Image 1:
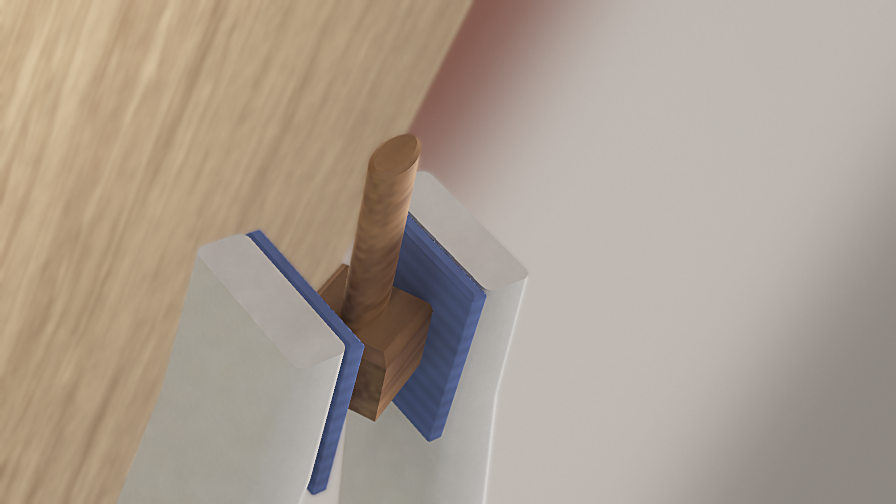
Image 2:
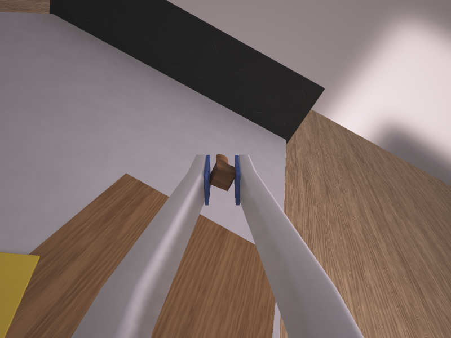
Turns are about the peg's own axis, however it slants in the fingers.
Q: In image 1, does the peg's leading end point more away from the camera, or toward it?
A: toward

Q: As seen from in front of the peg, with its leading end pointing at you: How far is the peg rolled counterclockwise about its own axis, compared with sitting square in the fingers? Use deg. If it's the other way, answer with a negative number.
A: 25

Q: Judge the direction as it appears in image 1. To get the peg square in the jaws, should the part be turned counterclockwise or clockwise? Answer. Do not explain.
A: clockwise

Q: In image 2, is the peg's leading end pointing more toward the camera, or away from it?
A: away
